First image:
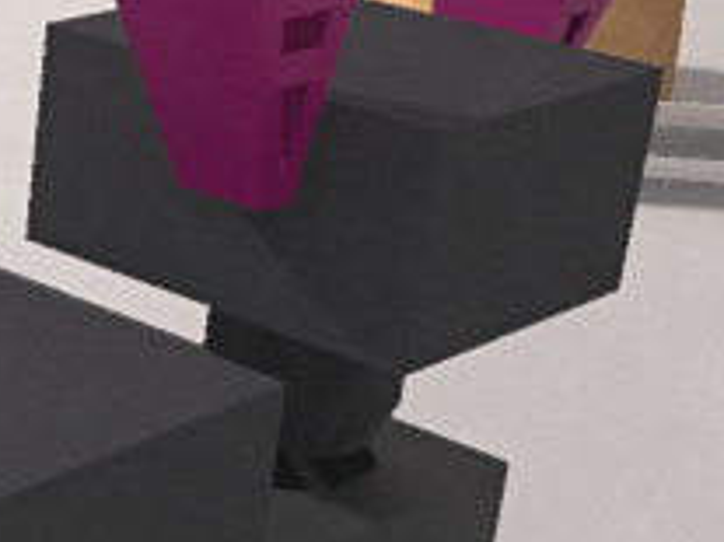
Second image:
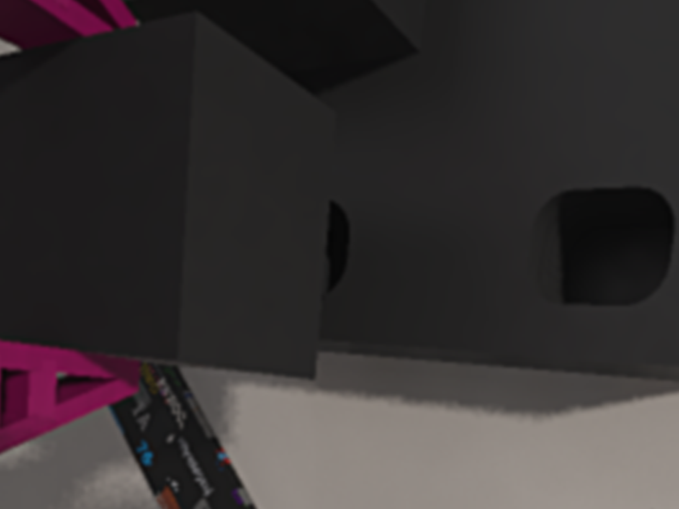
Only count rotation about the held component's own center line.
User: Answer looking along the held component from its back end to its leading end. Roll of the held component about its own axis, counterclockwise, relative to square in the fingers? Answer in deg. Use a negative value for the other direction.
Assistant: 0

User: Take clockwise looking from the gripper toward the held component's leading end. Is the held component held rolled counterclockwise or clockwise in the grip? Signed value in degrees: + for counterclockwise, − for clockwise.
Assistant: 0
